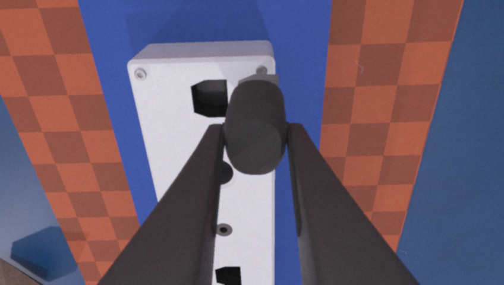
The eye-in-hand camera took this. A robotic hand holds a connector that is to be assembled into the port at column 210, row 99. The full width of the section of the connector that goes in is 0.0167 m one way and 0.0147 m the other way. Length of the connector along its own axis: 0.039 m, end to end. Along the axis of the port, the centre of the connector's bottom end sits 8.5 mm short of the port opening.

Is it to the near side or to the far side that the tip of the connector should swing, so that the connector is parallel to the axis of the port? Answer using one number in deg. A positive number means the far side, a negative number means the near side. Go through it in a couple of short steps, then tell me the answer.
If it were straight, the connector would be seen about 22° from end-on
It's seen about 23° from end-on
Its tail end leans 23 - 22 = 1° to the far side, so its tip points to the near side
=> 1
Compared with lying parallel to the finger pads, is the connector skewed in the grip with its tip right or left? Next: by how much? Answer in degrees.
2 degrees right
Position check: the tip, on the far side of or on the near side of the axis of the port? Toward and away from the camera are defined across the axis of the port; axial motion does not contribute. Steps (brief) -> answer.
Tip at (258, 94), port at (210, 99)
Gap along the axis ≈ 8.5 mm
Pushed straight in, it lands at (258, 86)
Its miss has a component of 20.0 px to the near side
Scale that way ≈ 2.29 px/mm
Offset = 20.0 / 2.29 = 8.7 mm
=> Near side
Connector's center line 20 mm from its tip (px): (256, 119)
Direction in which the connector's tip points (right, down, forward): [0.04, -0.52, 0.85]
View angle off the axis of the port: 24 degrees
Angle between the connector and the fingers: 11 degrees
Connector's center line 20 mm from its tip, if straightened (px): (258, 117)
